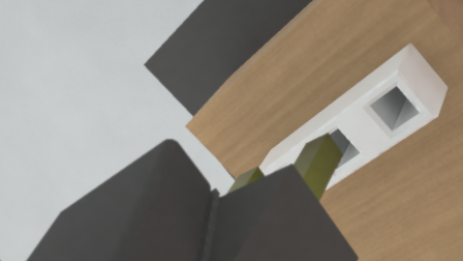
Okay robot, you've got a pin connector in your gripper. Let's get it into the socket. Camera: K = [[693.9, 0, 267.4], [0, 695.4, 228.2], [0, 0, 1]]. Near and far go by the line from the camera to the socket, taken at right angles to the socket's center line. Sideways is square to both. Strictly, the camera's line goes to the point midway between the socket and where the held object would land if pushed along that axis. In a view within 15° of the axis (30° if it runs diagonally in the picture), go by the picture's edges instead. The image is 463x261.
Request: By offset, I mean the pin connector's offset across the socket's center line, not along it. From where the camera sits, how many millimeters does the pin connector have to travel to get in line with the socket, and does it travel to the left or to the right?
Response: 8.0 mm, to the right
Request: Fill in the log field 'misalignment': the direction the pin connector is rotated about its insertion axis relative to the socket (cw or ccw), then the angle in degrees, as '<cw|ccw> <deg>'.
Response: cw 10
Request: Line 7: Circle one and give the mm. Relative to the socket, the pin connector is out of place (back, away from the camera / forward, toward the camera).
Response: Forward, toward the camera, 0.8 mm
